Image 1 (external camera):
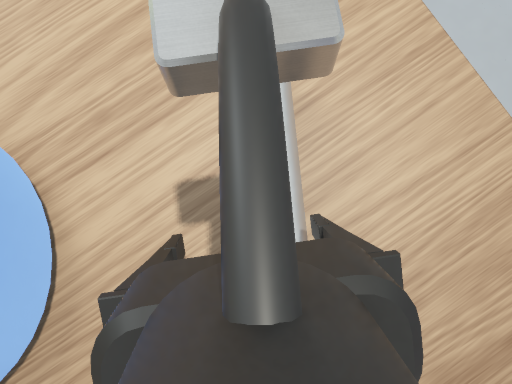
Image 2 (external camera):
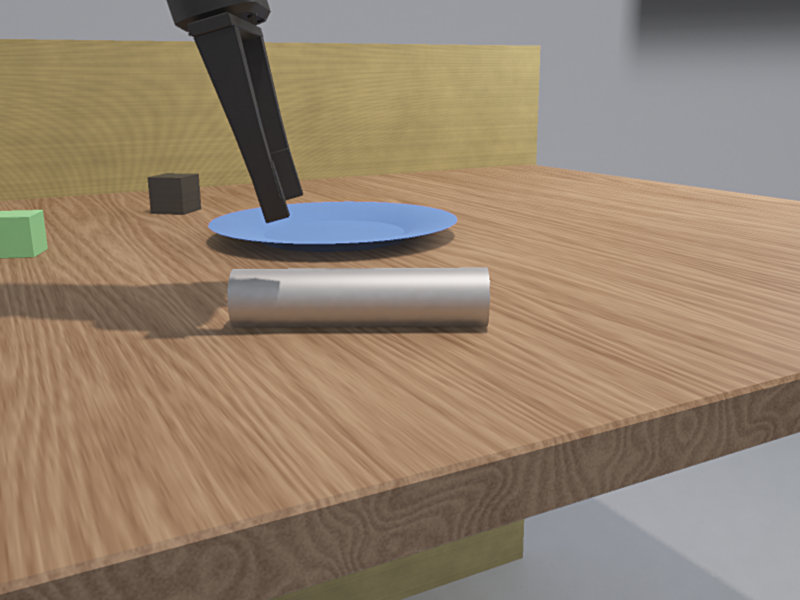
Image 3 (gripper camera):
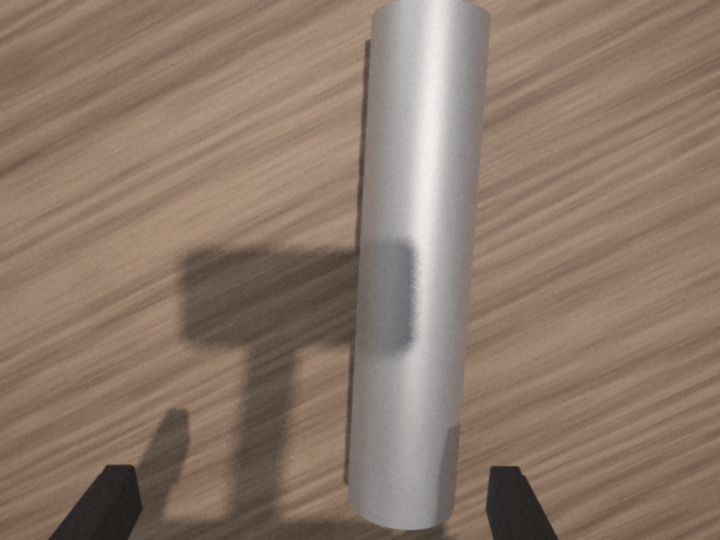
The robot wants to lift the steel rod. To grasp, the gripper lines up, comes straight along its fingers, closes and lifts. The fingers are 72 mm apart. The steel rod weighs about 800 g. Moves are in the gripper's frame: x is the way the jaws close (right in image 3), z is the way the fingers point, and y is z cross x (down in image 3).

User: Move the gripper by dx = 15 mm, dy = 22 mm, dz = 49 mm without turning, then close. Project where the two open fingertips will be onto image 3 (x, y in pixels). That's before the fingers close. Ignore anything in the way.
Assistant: (261, 425) and (496, 426)

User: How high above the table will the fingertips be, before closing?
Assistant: 7 mm

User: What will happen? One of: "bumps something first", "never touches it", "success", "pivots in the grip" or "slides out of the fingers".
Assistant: pivots in the grip

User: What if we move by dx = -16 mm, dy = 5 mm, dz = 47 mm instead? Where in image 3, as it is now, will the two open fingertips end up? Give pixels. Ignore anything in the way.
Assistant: (147, 381) and (395, 381)

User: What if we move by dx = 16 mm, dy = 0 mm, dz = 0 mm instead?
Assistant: (216, 487) and (563, 488)

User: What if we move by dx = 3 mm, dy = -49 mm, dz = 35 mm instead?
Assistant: (178, 212) and (487, 212)

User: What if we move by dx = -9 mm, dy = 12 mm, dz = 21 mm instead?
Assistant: (141, 460) and (427, 461)

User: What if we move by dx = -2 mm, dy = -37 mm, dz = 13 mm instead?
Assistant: (128, 298) and (479, 299)

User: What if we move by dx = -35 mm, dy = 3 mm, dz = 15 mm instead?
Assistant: (16, 448) and (321, 449)
